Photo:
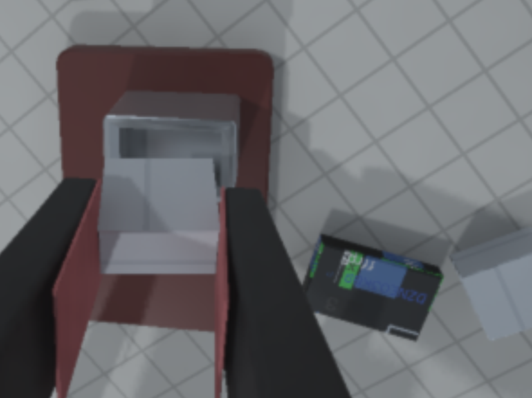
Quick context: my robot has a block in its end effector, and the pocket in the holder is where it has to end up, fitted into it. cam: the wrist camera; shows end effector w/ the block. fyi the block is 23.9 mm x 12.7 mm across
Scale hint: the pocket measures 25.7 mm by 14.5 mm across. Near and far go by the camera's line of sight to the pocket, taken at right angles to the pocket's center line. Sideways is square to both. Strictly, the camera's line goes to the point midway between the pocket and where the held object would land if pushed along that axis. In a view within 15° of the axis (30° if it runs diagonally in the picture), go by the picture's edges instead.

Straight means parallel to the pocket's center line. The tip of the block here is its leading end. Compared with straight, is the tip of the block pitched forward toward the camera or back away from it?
The tip is pitched forward toward the camera.

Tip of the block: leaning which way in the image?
Left

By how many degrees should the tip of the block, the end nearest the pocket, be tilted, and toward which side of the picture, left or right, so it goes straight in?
15° to the right

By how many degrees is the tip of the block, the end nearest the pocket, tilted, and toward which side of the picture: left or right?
15° to the left

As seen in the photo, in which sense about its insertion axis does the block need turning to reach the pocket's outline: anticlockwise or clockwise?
anticlockwise
